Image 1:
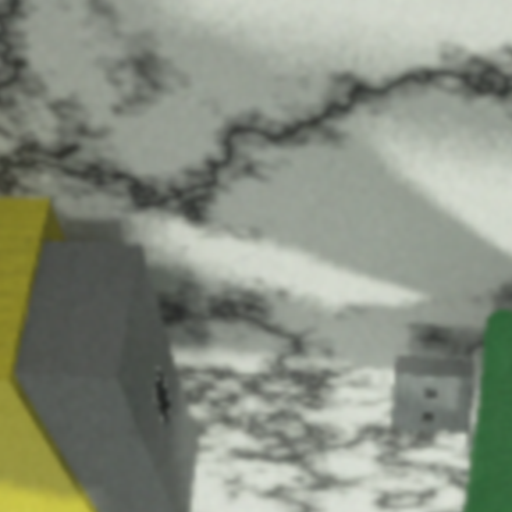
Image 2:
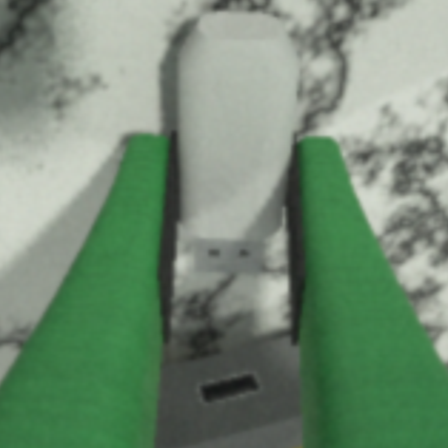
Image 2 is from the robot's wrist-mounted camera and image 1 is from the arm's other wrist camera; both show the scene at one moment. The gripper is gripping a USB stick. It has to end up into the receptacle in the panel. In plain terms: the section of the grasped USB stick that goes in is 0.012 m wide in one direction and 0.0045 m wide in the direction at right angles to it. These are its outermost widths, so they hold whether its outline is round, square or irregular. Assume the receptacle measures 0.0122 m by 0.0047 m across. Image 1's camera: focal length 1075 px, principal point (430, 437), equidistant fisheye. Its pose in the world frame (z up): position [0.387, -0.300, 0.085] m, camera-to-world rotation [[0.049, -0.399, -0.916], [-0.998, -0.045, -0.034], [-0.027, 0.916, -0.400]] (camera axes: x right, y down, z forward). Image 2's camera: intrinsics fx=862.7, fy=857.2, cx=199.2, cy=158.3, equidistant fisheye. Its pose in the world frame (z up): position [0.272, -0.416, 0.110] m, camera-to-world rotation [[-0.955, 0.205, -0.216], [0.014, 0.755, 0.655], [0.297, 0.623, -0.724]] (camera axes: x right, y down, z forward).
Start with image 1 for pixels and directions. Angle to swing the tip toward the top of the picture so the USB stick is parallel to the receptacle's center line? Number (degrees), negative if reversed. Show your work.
Tip at (393, 392)
10 mm back along its center line: (457, 397)
If it were straight, that would be at (457, 395)
The difference has a component of 1.4 px toward the bottom of the picture
At about 6.46 px/mm, that's 1.4 / 6.46 = 0.2 mm
Its tail end leans asin(0.2 / 10) = 1° that way, so its tip points toward the top of the picture
Answer: -1
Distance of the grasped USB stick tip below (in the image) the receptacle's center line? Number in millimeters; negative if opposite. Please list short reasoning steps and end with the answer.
Tip at (393, 392), receptacle at (162, 399)
Gap along the axis ≈ 35.7 mm
Pushed straight in, it lands at (165, 379)
Its miss has a component of 19.3 px toward the top of the picture
Scale that way ≈ 6.44 px/mm
Offset = 19.3 / 6.44 = 3.0 mm
Answer: -3.0
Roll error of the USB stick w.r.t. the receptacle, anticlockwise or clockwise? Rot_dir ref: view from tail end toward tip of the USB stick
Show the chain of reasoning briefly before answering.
Across its tip, its midline runs from (391, 419) to (395, 363)
Matched to the receptacle, that would run from (391, 408) to (394, 374)
So it's rolled about 19° clockwise
Answer: clockwise
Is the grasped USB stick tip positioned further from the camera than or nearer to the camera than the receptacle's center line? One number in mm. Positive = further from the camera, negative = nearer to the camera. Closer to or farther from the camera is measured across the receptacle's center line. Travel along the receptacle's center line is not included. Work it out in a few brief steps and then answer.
Image 1: tip at (393, 392), receptacle at (162, 399)
Image 2: tip at (228, 264), receptacle at (229, 387)
Let g be the gap along the axis, d the offset away from image 1's camera, and s the offset downward in image 1
s ≈ -3.0 mm
In image 1 it looks 35.2 mm out along the axis: 0.98 g + 0.19 d = 35.2
In image 2 it looks -1.6 mm across the axis (right is positive): 0.68 d + 0.73 s = -1.6
Solving: g = 35.8 mm, d = 0.9 mm
Answer: 0.9
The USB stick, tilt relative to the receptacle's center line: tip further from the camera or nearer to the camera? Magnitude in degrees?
further, 1°
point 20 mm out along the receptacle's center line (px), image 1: (290, 406)
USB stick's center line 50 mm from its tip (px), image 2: (240, 33)
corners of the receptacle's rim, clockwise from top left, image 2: (197, 386), (253, 372), (260, 389), (204, 404)
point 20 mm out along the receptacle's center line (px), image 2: (233, 329)
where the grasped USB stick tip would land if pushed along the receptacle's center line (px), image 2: (222, 377)
